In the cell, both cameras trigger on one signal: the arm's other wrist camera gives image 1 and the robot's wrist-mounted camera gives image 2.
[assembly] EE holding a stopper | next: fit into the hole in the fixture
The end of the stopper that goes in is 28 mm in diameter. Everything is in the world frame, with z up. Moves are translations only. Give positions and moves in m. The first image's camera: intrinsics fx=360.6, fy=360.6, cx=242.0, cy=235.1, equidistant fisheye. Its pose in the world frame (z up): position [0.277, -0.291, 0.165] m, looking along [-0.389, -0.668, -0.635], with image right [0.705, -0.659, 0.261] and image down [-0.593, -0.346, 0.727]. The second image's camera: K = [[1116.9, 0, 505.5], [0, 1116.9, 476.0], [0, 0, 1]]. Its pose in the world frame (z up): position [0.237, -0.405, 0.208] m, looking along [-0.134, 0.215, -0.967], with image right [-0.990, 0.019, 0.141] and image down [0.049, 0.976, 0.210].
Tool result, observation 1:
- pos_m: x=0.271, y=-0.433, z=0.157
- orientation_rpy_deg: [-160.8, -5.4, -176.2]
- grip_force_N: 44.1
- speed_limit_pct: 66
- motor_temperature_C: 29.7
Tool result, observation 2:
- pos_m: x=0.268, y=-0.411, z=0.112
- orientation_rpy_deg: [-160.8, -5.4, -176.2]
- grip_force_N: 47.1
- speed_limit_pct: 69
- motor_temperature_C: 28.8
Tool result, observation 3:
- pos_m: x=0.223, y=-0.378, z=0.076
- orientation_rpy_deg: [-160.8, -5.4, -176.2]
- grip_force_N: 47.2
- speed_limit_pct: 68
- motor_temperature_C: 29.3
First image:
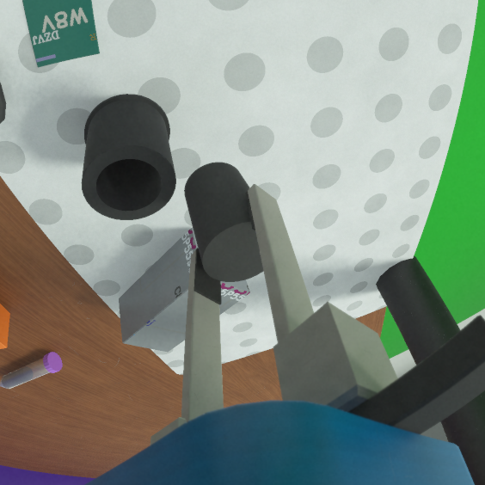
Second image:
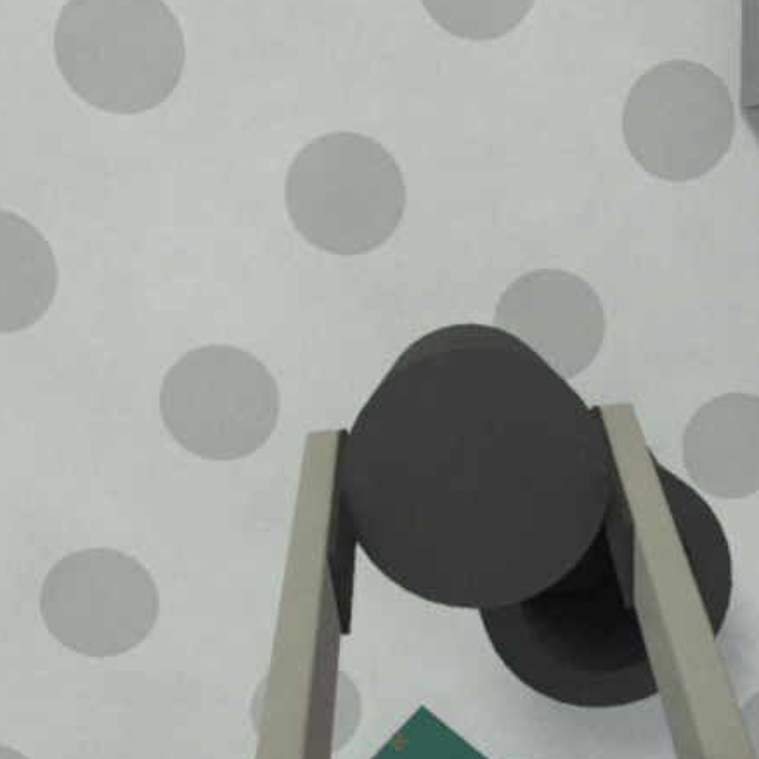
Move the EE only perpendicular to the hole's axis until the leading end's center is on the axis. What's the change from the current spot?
x=-0.022, y=0.029, z=0.000
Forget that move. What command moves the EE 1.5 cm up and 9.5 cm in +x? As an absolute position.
x=0.318, y=-0.378, z=0.091
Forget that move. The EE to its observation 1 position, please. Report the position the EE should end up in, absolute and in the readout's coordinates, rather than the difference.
x=0.271, y=-0.433, z=0.157
